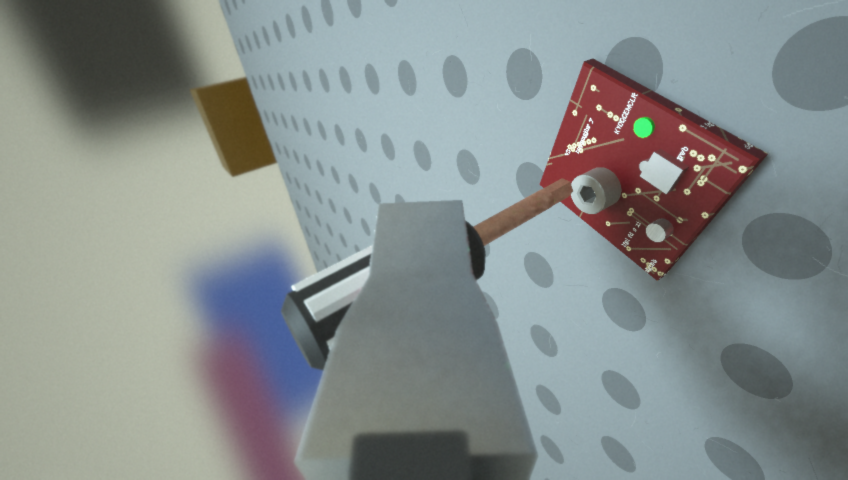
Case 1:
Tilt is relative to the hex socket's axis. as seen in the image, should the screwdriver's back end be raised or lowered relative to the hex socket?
it should be raised.

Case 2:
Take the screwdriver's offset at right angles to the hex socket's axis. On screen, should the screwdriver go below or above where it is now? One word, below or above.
below

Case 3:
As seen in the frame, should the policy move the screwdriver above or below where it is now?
Below

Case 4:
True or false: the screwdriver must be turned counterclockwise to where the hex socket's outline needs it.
True

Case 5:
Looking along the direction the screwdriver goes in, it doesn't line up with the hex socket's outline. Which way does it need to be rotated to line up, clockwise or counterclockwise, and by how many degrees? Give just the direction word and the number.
counterclockwise 15

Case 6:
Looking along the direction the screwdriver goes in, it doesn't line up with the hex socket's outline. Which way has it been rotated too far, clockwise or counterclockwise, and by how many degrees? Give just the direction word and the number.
clockwise 15

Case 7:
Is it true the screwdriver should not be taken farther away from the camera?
No

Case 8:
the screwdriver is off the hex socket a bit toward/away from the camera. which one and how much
toward, 4.6 mm

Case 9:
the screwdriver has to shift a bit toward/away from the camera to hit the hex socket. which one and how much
away, 4.6 mm
